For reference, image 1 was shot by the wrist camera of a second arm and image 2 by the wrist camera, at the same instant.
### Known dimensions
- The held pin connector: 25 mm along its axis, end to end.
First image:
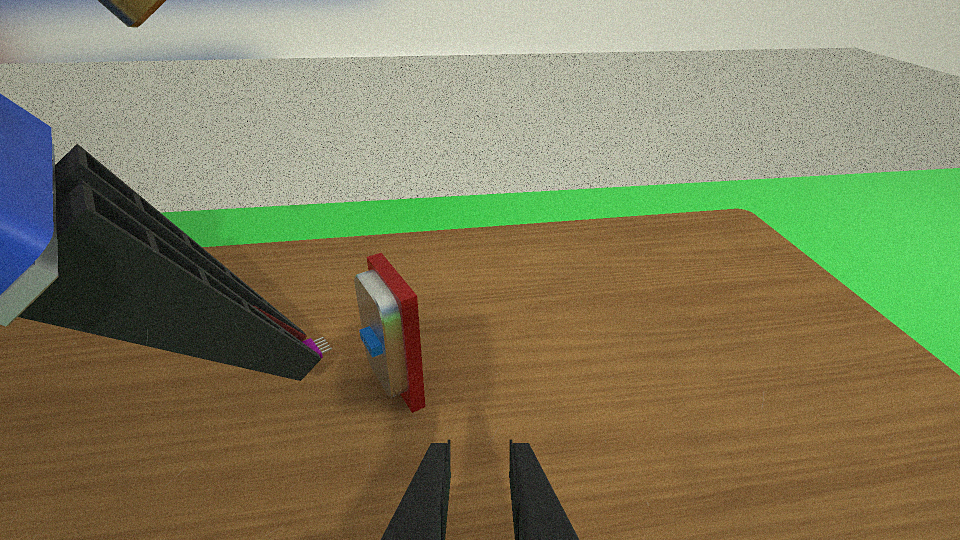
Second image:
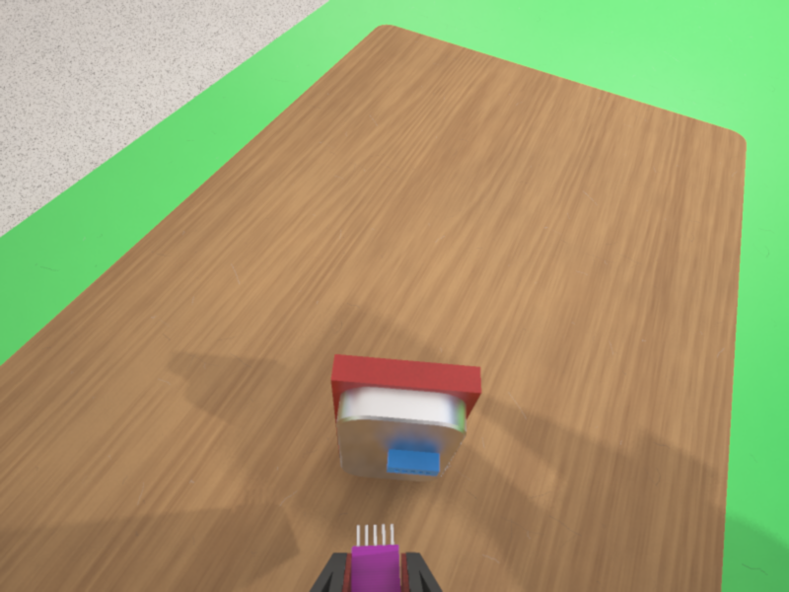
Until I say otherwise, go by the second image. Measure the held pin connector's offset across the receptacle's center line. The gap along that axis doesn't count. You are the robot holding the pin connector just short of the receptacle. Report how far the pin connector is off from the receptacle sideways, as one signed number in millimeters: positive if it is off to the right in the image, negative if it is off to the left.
-10.7 mm

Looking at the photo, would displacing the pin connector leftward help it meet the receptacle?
No

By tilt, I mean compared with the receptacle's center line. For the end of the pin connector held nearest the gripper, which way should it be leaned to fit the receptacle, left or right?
left

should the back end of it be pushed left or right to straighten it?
left

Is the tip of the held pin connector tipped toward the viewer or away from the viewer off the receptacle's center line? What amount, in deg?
0°
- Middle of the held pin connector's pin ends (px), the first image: (327, 342)
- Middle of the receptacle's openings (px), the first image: (365, 343)
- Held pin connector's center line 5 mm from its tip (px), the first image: (318, 347)
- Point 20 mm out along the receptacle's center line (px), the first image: (326, 358)
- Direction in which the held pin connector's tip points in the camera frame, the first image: [0.79, -0.34, 0.51]
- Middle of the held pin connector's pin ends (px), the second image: (375, 525)
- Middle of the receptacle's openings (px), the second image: (412, 471)
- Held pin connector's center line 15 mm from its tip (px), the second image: (375, 583)
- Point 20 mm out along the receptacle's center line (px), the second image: (409, 541)
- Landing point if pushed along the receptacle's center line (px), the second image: (379, 469)
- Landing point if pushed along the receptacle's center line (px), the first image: (358, 331)
